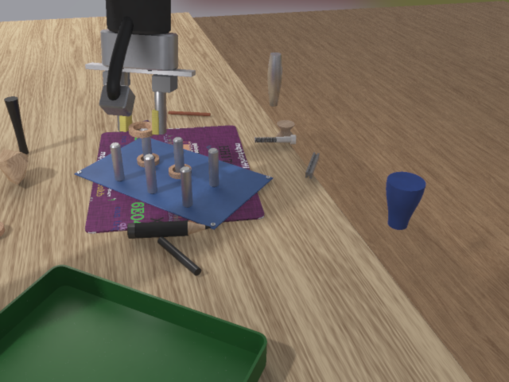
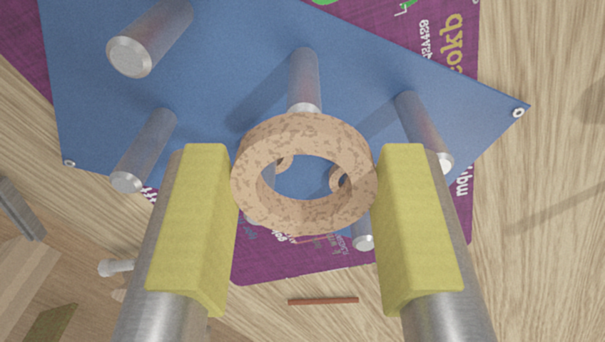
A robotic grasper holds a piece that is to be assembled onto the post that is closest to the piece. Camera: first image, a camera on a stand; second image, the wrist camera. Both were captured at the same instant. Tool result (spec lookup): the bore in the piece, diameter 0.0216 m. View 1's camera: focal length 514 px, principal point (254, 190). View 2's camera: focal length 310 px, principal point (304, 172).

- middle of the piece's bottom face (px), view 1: (142, 132)
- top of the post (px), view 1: (148, 155)
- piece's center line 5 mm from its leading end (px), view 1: (142, 128)
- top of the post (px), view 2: (303, 121)
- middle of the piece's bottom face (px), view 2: (304, 170)
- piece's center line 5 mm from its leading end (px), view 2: (303, 184)
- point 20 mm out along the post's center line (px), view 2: (303, 157)
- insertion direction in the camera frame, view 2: [0.00, -0.68, 0.74]
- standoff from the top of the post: 40 mm
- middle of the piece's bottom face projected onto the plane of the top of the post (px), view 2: (304, 90)
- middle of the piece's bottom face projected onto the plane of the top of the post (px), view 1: (145, 160)
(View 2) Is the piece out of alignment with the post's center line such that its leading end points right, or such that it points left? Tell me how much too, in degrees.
right, 1°
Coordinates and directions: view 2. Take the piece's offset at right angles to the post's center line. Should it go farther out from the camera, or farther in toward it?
Farther out from the camera, 13 mm.
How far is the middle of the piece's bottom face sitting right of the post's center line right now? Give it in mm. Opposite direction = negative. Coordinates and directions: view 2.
0
